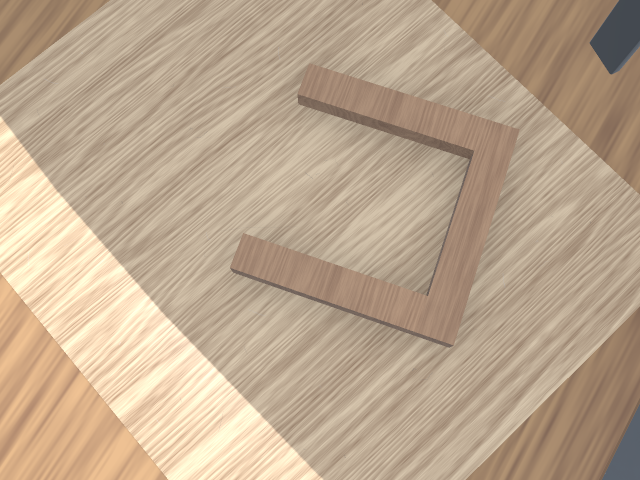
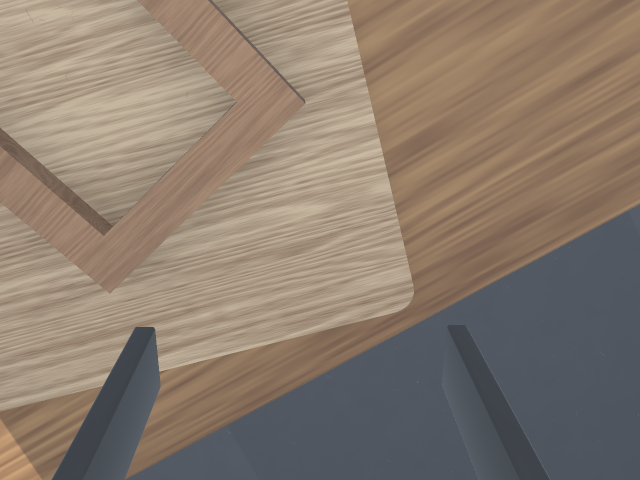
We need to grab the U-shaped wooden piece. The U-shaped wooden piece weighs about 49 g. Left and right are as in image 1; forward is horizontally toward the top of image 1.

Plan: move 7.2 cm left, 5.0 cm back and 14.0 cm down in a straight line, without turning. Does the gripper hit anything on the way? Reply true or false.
false
